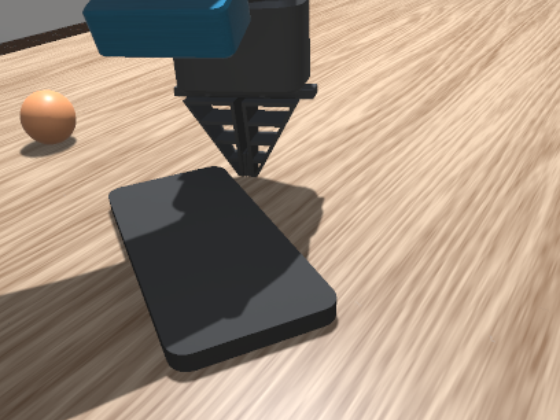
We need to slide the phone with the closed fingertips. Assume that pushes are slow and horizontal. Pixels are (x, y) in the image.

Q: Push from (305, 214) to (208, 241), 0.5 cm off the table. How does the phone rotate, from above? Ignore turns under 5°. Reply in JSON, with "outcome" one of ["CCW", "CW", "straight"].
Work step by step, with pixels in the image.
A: In the image, it goes mostly left.
The center of mass is at (202, 243).
The push's line passes through the center of mass.
Pushing left, through the center of mass, slides it with almost no turn.
Answer: {"outcome": "straight"}
